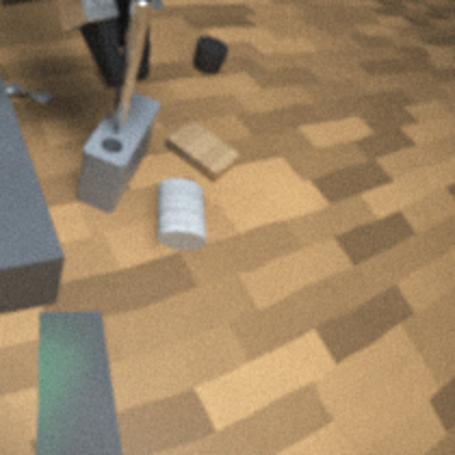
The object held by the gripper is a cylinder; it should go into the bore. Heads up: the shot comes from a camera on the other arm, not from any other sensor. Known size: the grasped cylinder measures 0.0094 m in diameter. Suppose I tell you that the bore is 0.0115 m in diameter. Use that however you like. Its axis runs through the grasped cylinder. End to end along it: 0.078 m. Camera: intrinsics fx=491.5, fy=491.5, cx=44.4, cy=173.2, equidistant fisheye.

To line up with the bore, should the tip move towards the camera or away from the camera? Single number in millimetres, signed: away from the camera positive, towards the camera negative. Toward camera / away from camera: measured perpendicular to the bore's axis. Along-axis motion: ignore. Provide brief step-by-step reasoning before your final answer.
Tip at [115, 129], bore at [112, 145]
Gap along the axis ≈ 0.2 mm
Pushed straight in, it lands at [115, 129]
Its miss has a component of 16.2 px away from the camera
Scale that way ≈ 1.24 px/mm
Offset = 16.2 / 1.24 = 13.1 mm
Answer: -13.1
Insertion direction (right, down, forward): [-0.07, 0.68, 0.73]
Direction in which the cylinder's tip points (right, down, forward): [-0.07, 0.68, 0.73]
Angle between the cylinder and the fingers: 40°
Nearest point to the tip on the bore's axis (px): [112, 145]
